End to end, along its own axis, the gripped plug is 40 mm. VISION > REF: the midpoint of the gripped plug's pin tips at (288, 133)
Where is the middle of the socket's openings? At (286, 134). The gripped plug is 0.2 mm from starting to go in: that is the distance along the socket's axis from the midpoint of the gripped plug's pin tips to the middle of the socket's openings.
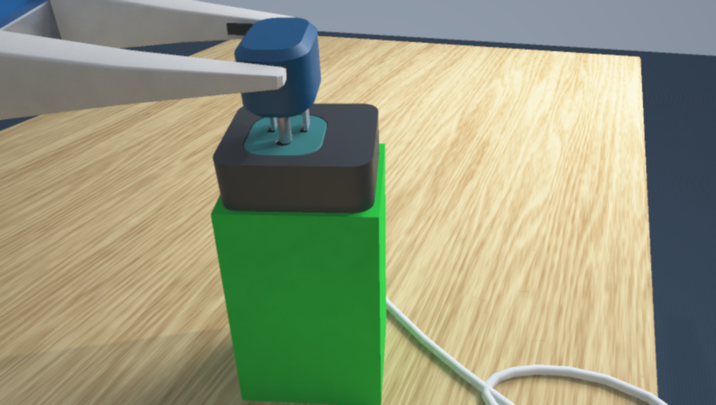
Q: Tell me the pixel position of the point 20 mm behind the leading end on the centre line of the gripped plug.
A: (282, 85)
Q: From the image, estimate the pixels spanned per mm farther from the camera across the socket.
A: 1.2
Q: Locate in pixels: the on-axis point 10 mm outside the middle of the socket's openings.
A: (283, 110)
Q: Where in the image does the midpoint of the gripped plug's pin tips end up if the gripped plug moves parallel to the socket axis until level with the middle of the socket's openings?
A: (288, 134)
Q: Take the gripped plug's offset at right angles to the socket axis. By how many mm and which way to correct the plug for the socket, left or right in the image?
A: 1 mm left
